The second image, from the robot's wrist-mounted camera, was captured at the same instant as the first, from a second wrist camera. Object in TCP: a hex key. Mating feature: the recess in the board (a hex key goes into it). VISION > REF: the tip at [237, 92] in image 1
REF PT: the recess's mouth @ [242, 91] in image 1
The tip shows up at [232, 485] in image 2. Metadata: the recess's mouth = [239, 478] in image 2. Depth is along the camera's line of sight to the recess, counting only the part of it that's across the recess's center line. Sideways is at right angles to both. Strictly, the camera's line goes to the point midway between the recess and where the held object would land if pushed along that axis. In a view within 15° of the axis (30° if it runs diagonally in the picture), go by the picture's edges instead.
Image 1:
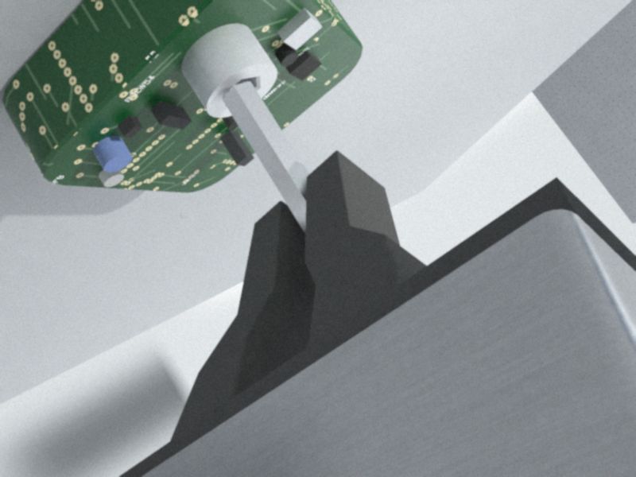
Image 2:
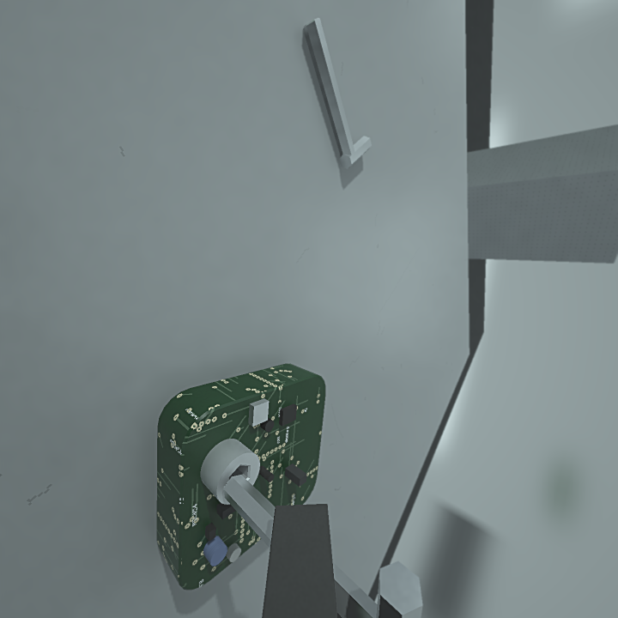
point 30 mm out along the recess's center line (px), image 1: [321, 211]
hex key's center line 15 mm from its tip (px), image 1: [275, 153]
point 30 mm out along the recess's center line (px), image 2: [308, 542]
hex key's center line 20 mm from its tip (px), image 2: [274, 528]
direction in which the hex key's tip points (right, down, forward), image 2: [-0.73, -0.19, 0.65]
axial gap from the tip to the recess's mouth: 1.1 mm
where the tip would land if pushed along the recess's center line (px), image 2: [230, 483]
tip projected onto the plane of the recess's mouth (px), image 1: [234, 87]

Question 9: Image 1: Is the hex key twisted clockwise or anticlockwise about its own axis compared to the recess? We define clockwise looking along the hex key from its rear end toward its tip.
anticlockwise

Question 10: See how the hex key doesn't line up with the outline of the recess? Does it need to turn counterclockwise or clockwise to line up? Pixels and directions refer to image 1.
clockwise

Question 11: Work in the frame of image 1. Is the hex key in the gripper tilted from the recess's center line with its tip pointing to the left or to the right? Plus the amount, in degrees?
1 degree right

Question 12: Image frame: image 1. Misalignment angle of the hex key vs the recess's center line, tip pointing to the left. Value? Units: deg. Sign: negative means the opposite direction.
-1

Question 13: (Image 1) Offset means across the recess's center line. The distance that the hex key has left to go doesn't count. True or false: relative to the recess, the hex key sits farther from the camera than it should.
False

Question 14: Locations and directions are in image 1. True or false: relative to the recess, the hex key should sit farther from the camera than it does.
True

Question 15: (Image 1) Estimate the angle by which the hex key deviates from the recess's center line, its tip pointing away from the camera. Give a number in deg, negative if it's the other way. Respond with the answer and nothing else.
0
